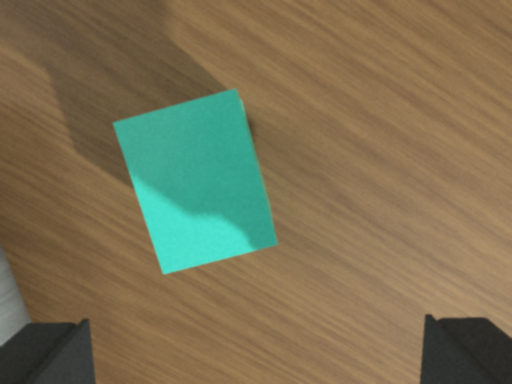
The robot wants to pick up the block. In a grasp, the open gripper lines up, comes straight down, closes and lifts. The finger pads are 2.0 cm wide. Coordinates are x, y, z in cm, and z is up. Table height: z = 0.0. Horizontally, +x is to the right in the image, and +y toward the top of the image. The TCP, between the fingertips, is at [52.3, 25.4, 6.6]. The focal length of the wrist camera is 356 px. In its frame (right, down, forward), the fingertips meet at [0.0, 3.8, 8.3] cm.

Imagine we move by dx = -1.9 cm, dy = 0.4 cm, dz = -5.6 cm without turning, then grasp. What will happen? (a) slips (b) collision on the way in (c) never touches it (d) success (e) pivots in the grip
a

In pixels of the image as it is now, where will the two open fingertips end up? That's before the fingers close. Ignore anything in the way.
[109, 256] and [306, 254]
